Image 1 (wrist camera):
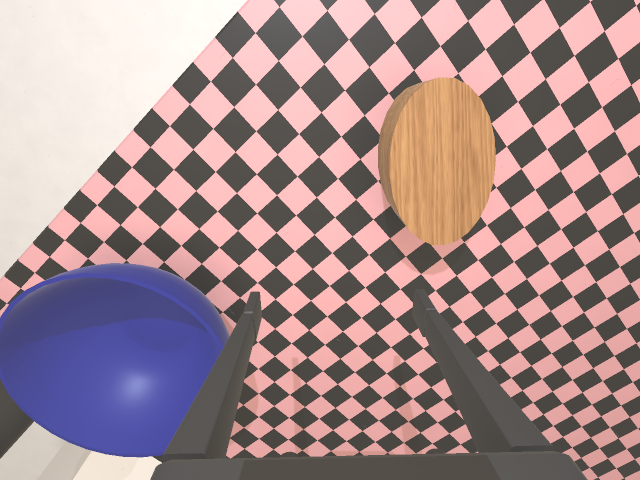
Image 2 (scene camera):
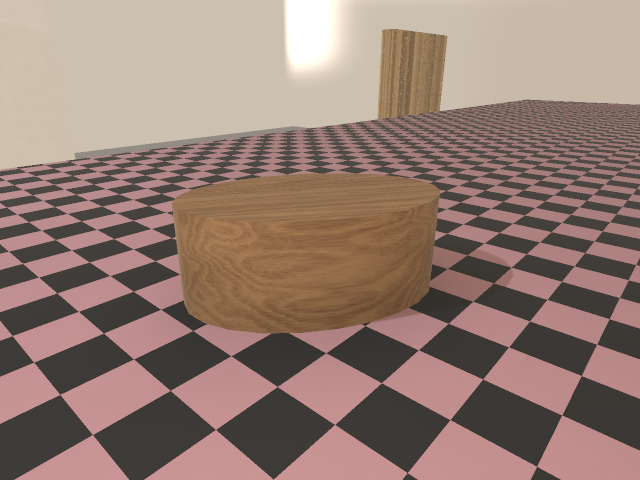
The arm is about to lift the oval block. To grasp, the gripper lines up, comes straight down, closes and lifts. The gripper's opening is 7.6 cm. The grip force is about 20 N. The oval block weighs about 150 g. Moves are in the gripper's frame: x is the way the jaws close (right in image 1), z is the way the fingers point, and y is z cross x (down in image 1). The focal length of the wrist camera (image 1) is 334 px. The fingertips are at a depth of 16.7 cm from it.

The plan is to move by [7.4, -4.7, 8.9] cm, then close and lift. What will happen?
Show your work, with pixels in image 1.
Open fingertips: [380, 177] and [488, 175]
Their height above the table: 2.6 cm
Way in: clear.
The fingers overlap it by 1.6 cm from their tips.
Width at the pads: 6.8 cm
Once gripped, the pads press on it head-on.
Weight: about 150 g
Center of mass: [431, 163], 0.8 cm horizontally from the middle of where it's gripped
The pads can hold that.
Answer: It's held firmly, and lifts cleanly.
